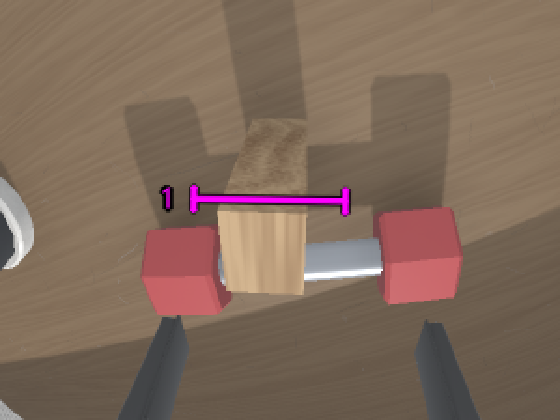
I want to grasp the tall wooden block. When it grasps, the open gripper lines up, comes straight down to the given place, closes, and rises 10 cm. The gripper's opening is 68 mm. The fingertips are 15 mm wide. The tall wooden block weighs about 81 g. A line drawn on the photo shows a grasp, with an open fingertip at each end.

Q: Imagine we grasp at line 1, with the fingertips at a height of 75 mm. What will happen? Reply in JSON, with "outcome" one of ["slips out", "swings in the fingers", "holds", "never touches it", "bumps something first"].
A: {"outcome": "holds"}
